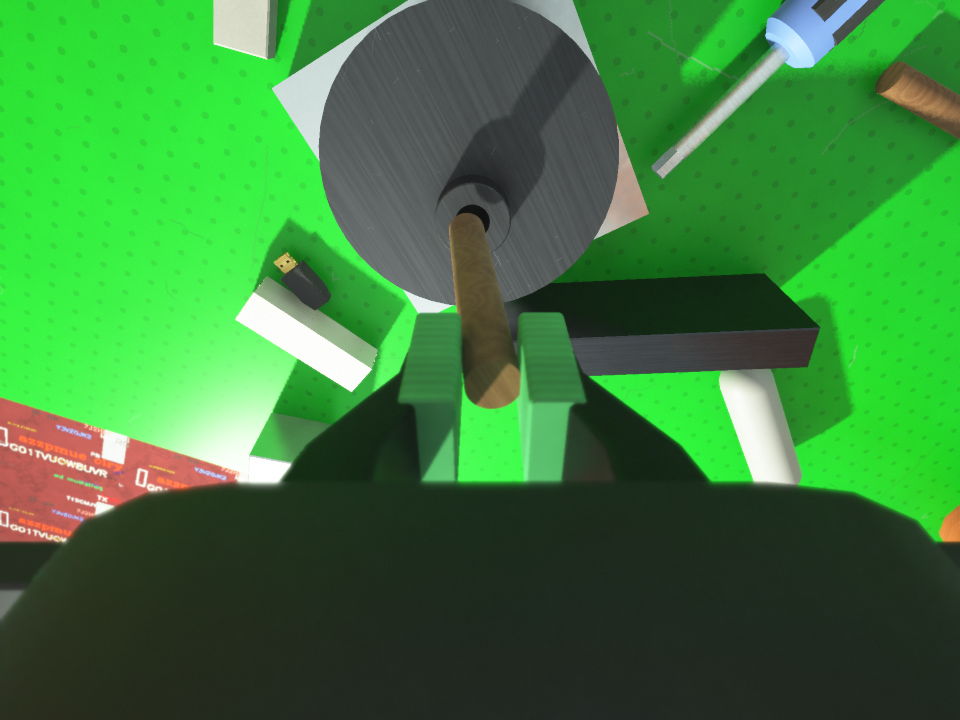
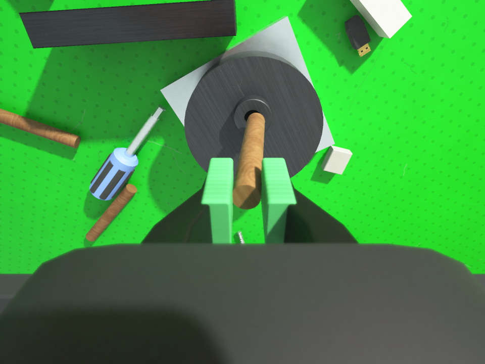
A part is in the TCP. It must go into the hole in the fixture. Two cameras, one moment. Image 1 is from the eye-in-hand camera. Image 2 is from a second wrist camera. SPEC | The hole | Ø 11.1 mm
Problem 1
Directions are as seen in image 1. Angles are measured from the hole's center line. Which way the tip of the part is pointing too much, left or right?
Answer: It points too much to the left.

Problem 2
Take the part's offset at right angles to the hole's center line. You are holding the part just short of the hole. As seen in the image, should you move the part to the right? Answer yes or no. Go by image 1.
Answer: Yes

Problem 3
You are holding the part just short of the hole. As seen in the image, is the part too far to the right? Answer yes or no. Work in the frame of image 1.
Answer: No
